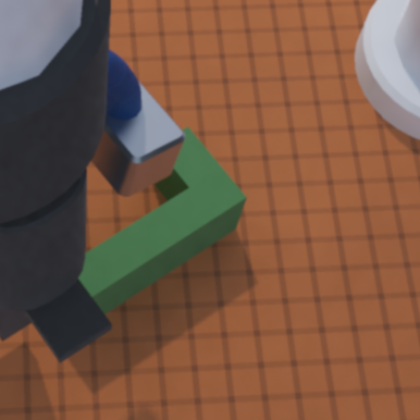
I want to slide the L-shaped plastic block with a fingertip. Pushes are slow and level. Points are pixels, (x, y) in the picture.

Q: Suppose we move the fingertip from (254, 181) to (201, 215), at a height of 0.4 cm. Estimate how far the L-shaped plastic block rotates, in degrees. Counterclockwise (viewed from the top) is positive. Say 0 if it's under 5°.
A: 0
